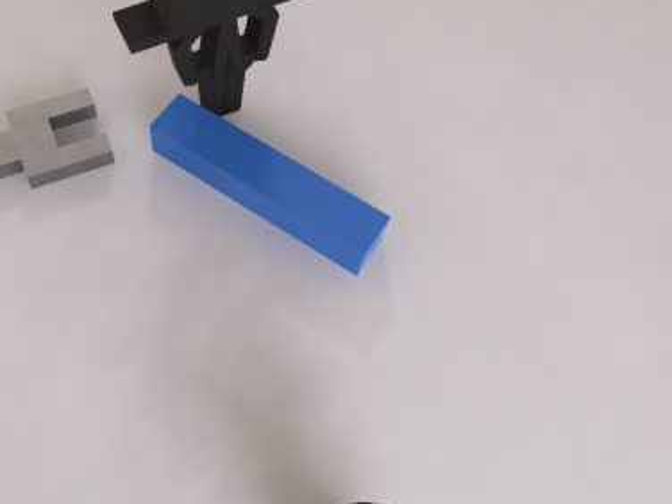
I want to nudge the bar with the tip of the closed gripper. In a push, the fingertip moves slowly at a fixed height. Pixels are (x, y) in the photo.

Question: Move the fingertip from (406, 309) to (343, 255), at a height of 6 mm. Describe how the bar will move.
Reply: It slides along with almost no turn.
